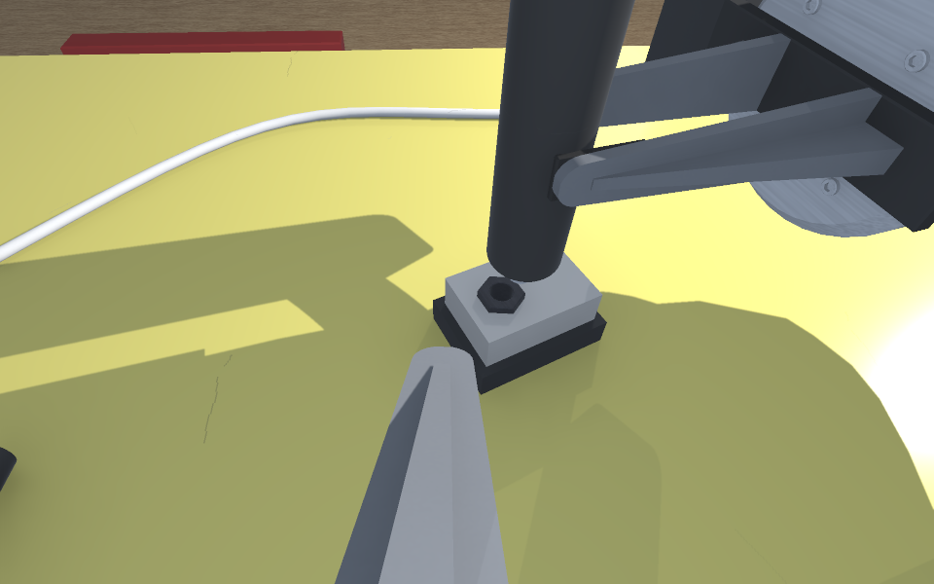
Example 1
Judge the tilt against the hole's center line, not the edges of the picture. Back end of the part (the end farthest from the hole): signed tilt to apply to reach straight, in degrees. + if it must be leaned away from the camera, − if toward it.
6.5°
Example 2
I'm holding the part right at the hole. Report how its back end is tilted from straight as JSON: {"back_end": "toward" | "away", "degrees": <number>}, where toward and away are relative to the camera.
{"back_end": "toward", "degrees": 6.5}
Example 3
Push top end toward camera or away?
away
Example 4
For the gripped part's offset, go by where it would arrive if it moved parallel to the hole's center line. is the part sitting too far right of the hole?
yes
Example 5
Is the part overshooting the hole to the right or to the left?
right
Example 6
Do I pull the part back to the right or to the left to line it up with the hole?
left
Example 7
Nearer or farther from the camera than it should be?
nearer
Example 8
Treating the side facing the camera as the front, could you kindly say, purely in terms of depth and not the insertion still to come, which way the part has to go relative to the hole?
Toward the back
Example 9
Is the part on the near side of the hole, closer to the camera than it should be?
Yes
